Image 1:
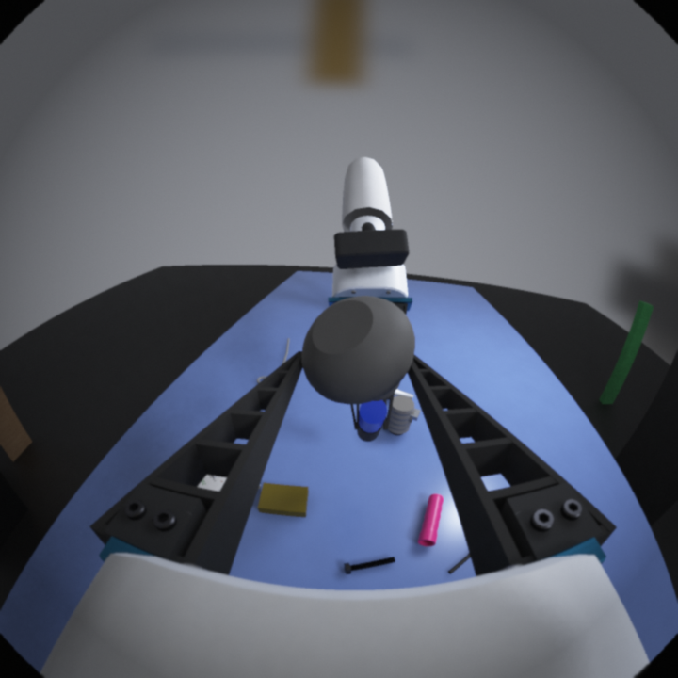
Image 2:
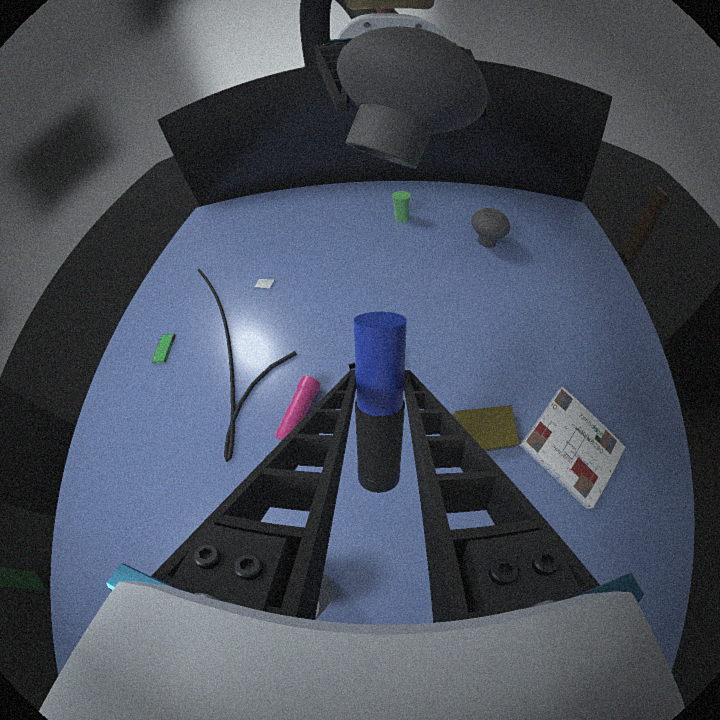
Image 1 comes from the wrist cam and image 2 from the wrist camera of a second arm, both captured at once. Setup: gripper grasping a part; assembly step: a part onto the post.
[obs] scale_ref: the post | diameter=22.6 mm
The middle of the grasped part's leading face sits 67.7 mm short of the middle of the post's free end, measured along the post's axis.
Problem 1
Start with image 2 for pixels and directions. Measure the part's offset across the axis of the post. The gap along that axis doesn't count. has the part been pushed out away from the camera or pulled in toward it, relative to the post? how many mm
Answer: pulled in toward the camera, 2 mm
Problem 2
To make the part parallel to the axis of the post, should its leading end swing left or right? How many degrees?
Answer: Right, 22°
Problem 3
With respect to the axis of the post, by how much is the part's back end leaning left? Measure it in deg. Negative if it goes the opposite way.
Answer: -22
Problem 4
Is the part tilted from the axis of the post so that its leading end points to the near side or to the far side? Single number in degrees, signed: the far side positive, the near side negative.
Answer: 8
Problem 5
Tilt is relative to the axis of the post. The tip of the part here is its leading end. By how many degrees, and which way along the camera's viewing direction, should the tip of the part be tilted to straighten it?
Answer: 8° toward the camera
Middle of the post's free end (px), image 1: (373, 410)
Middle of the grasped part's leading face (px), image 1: (377, 378)
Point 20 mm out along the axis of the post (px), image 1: (375, 403)
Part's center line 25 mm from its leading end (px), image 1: (363, 357)
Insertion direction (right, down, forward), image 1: [0.05, 0.48, 0.87]
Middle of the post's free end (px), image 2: (380, 319)
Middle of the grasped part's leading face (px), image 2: (381, 155)
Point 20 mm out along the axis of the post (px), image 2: (379, 272)
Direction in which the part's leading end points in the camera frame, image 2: [-0.33, 0.77, 0.54]
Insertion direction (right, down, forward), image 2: [0.03, 0.90, 0.44]
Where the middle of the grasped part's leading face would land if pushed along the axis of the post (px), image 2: (383, 320)
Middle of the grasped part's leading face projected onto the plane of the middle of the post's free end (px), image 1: (371, 408)
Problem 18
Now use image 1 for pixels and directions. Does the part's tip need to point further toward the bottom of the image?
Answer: No
